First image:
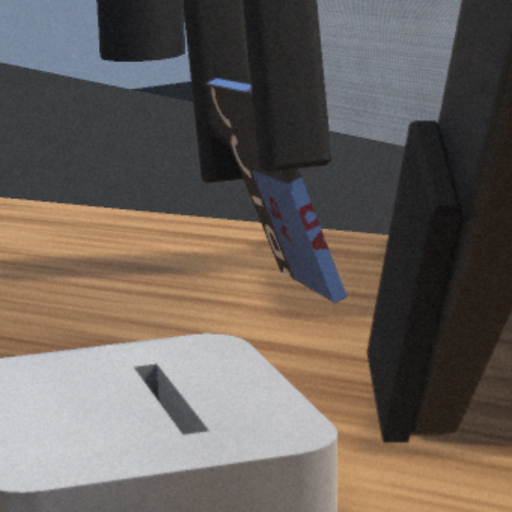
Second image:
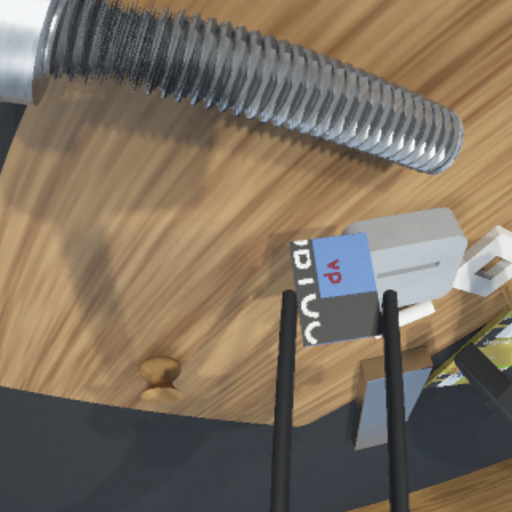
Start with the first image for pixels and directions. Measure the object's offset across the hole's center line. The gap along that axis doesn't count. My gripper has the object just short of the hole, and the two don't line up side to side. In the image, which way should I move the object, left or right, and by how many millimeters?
Left, 19.8 mm
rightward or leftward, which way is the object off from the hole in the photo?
rightward
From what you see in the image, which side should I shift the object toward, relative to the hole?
The left
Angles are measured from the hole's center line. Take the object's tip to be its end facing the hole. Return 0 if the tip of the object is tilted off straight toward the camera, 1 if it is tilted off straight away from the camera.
1
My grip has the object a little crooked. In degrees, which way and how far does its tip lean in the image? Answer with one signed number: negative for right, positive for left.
-20°
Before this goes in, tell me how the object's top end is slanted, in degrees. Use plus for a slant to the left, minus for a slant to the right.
+20°
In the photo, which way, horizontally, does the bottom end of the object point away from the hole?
Right
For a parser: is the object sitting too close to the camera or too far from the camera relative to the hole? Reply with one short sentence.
It is too far from the camera.
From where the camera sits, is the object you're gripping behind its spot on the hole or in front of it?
Behind
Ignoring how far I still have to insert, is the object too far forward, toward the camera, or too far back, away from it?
It's too far back.
